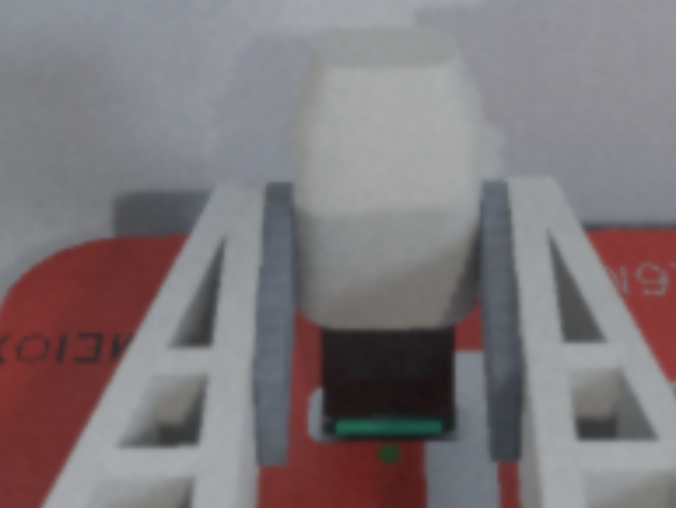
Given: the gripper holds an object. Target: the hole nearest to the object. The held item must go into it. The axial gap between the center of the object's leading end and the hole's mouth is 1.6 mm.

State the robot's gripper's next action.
It's lined up and straight, so push it straight in.
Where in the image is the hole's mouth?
(388, 414)
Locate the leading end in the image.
(388, 400)
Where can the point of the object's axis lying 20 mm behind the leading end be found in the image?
(387, 226)
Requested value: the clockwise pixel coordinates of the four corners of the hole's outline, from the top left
(321, 396), (455, 394), (457, 432), (320, 434)
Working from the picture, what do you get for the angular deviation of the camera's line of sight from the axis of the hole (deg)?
47
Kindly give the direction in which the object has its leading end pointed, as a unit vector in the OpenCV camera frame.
[-0.01, 0.87, 0.50]
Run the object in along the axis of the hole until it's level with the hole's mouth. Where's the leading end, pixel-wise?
(388, 413)
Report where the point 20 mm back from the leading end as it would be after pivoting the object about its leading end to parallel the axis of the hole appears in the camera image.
(386, 226)
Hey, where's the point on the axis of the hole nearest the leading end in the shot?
(388, 400)
